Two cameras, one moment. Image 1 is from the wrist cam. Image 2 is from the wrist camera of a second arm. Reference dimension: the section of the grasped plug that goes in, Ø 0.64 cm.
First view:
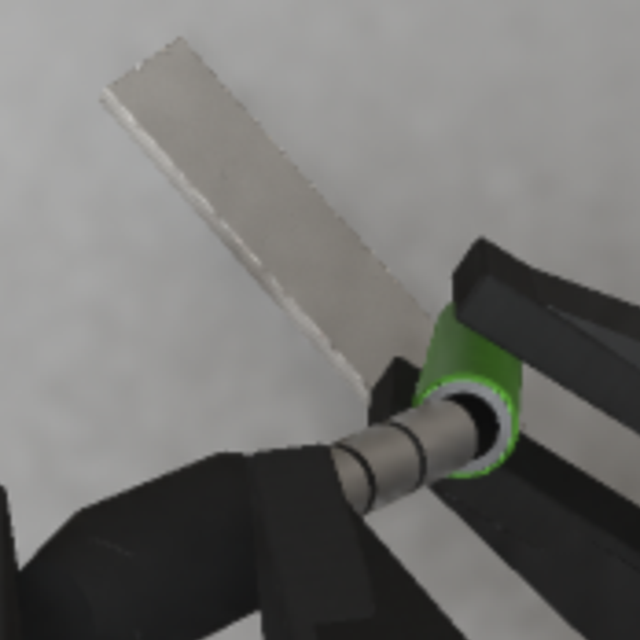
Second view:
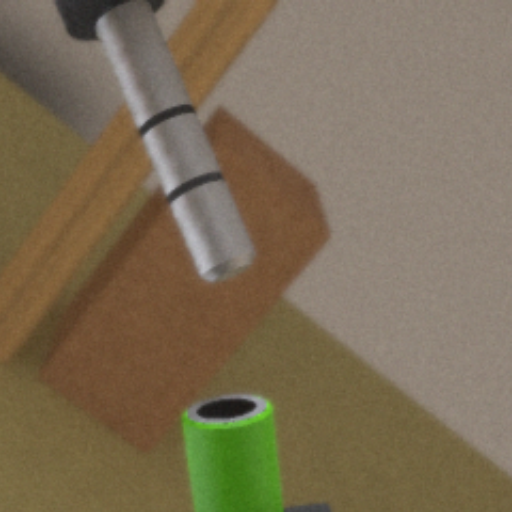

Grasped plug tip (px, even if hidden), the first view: (449, 432)
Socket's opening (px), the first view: (462, 427)
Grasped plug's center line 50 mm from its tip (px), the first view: (66, 610)
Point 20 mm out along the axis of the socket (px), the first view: (452, 486)
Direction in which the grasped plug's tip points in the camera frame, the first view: [0.67, -0.26, 0.69]
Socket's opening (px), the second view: (226, 409)
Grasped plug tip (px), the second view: (232, 273)
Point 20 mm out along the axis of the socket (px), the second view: (203, 224)
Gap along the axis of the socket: 14.1 mm
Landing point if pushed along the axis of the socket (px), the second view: (246, 400)
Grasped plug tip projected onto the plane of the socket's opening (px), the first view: (457, 394)
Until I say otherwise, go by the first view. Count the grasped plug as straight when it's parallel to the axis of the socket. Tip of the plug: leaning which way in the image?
Right
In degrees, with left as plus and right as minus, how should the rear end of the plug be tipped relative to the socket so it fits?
-27°
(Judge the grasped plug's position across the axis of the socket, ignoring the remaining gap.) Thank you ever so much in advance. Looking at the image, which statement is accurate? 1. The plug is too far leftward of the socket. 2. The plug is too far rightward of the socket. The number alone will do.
1
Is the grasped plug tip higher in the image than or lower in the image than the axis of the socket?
Higher
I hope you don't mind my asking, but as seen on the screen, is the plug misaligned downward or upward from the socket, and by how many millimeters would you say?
Upward, 3.1 mm
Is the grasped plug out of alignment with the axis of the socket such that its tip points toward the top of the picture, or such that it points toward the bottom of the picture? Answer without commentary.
Up
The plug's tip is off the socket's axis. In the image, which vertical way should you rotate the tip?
Down
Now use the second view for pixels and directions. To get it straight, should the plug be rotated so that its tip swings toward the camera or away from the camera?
Away from the camera
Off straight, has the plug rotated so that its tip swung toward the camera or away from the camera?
Toward the camera
